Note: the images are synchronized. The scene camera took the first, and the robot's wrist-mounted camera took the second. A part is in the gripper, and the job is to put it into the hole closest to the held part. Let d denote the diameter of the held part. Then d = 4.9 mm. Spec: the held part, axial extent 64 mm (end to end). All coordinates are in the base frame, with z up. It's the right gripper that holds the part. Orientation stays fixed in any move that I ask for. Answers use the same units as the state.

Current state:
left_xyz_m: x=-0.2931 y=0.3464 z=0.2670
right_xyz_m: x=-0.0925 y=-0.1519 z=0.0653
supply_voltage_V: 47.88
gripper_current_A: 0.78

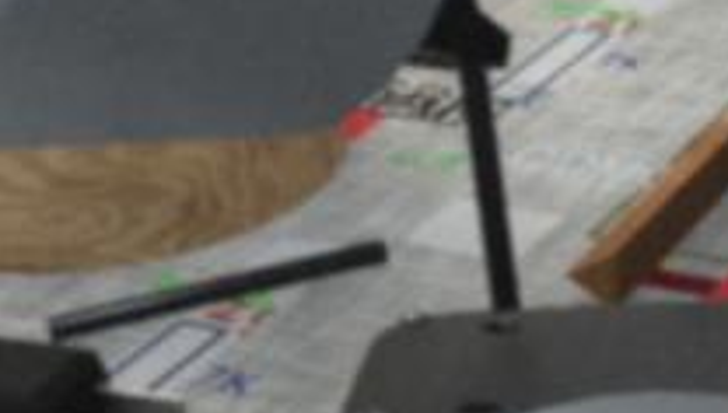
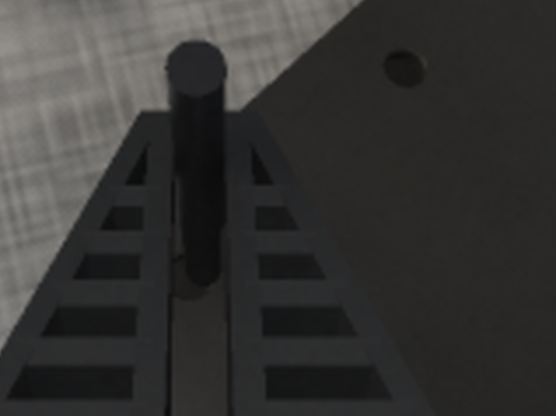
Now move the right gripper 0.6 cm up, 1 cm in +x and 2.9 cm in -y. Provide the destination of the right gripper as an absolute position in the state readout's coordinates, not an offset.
x=-0.0825 y=-0.1809 z=0.0713
